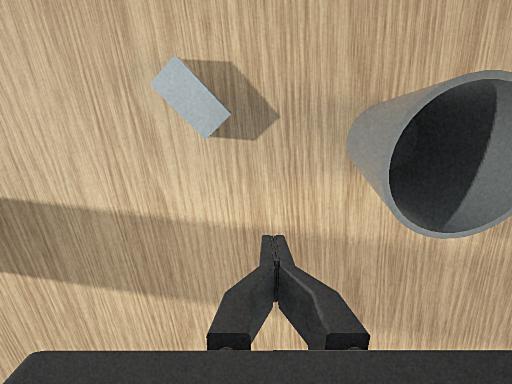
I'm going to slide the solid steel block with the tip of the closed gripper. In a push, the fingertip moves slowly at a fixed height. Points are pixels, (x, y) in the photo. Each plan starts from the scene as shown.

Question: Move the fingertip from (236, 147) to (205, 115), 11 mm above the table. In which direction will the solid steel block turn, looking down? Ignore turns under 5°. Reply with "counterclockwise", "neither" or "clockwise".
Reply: neither

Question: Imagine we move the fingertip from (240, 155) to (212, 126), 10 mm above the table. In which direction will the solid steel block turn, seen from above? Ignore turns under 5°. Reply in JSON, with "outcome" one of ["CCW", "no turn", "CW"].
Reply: {"outcome": "no turn"}
